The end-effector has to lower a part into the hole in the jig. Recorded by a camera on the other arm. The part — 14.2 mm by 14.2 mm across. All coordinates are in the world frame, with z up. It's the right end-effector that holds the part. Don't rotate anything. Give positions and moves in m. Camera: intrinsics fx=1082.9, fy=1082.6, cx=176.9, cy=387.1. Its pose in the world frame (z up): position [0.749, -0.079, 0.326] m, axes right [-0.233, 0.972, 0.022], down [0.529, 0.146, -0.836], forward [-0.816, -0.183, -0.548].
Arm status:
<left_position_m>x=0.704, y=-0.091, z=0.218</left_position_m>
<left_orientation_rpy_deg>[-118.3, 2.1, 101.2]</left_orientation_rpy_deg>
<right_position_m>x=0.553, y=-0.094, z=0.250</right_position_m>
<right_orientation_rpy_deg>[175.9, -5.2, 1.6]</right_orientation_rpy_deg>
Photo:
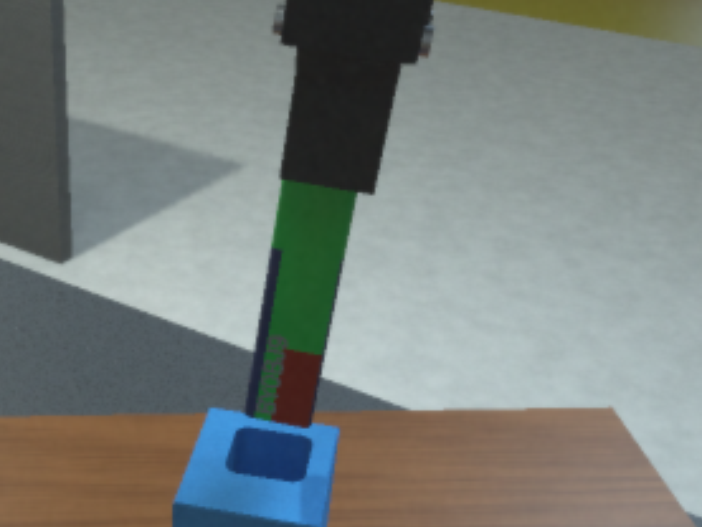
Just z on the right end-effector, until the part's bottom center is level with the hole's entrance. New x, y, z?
x=0.553, y=-0.094, z=0.238
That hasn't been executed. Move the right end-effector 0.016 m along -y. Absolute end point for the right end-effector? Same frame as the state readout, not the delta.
x=0.553, y=-0.110, z=0.250
